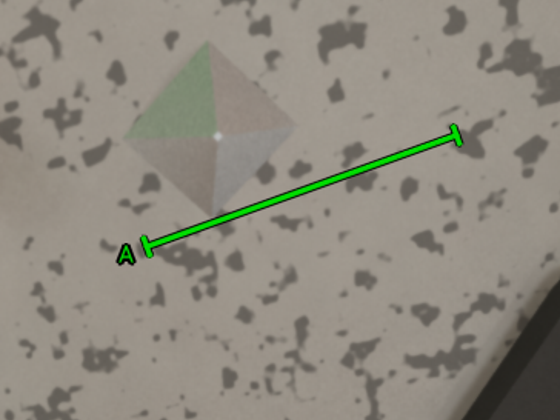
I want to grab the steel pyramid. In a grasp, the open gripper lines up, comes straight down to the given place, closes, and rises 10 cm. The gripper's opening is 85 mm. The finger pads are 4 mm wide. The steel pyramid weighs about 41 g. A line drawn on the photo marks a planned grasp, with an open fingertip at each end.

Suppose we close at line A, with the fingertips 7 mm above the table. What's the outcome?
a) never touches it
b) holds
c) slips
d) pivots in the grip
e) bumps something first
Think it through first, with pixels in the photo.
Open fingertips: (146, 246) and (456, 135)
Way in: clear.
Between the pads: nothing. They close 6 mm short of it.
Answer: a
